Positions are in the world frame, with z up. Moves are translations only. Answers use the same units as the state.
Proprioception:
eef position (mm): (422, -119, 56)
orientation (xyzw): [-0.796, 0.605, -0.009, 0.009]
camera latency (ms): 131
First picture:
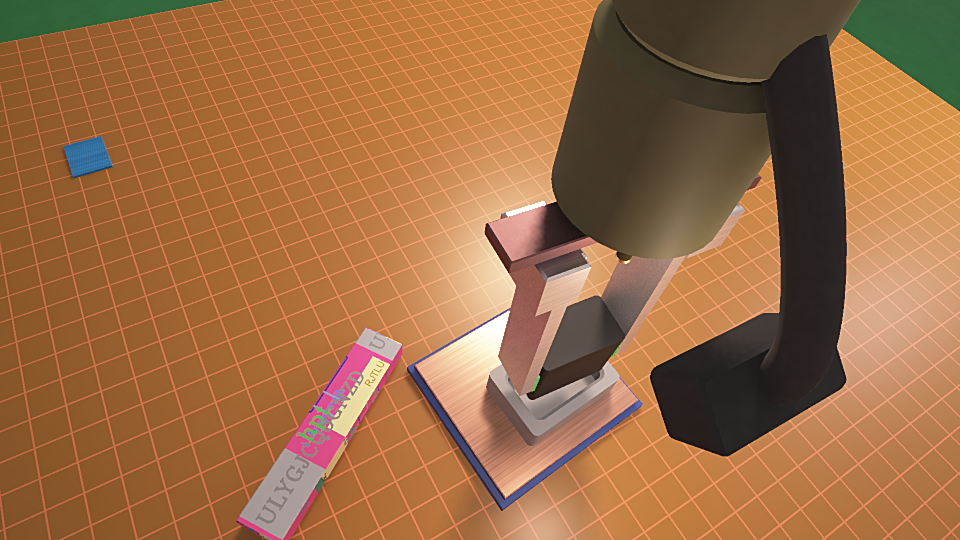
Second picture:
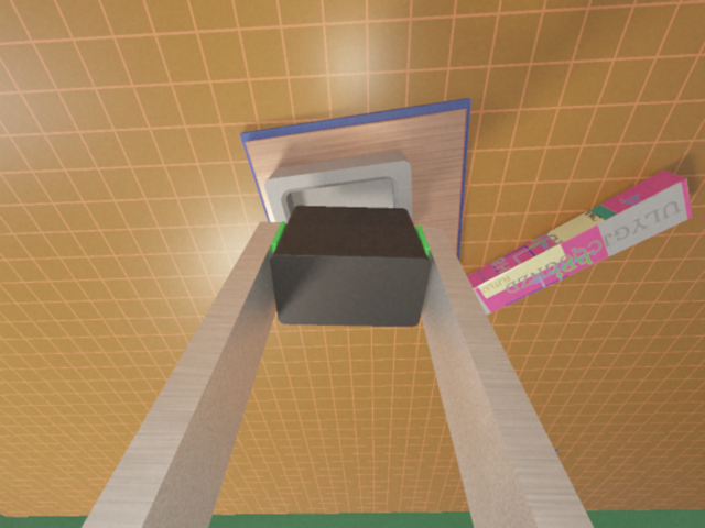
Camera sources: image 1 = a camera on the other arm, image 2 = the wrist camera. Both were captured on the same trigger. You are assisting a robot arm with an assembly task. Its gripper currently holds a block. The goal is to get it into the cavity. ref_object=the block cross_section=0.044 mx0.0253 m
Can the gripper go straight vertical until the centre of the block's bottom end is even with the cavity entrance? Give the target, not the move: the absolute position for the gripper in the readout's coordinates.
(422, -119, 40)
